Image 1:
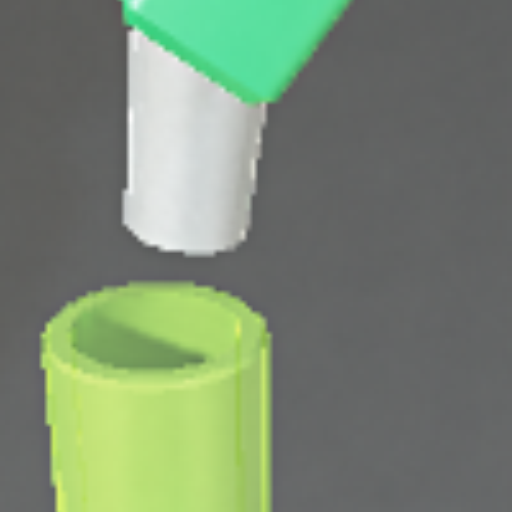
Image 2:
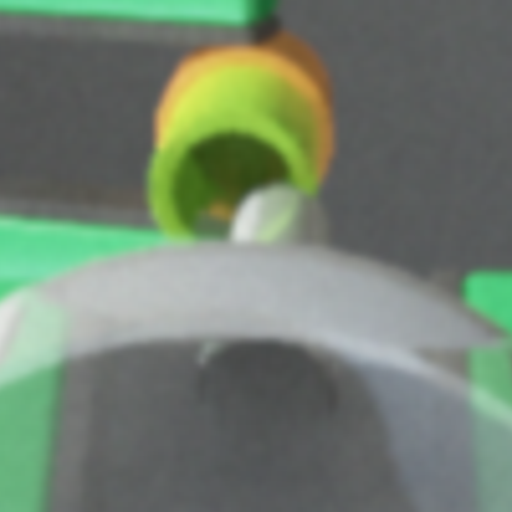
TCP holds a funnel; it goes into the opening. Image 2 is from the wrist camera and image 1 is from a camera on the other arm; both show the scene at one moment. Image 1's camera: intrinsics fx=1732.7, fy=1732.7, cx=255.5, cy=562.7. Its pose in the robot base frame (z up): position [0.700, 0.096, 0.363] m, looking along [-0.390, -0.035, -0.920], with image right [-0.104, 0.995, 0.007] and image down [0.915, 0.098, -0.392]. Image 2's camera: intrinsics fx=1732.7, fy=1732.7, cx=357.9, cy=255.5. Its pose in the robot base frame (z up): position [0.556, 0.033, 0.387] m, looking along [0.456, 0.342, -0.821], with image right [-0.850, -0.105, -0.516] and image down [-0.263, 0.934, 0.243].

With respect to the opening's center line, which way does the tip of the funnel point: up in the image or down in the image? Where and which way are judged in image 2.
up
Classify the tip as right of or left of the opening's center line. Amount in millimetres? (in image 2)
right, 4.8 mm
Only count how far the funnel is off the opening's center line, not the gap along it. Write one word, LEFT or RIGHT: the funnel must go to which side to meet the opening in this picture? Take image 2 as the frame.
LEFT
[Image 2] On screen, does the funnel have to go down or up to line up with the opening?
Up
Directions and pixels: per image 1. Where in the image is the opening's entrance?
(155, 330)
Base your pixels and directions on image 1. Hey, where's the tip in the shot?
(186, 225)
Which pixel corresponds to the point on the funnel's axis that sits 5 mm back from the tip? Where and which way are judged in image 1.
(192, 157)
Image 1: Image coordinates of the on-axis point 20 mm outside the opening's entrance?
(141, 40)
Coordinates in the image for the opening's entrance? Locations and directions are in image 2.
(233, 191)
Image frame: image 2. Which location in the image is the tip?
(283, 230)
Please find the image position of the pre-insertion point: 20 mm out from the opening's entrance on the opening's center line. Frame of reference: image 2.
(219, 251)
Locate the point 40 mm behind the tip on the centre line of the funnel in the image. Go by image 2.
(260, 450)
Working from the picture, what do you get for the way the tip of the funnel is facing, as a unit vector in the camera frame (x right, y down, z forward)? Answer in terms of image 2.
[0.00, -0.39, 0.92]
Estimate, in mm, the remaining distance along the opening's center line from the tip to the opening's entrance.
5.5 mm
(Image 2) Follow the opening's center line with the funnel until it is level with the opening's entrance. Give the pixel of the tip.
(285, 214)
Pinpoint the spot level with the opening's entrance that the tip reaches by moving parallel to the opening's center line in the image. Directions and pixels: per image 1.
(188, 298)
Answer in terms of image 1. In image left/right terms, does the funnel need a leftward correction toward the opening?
Yes
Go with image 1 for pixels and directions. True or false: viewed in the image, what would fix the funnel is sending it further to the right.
False
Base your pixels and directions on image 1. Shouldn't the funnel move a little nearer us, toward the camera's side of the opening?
Yes
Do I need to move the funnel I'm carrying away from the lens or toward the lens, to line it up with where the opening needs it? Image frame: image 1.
I need to move it toward the lens.
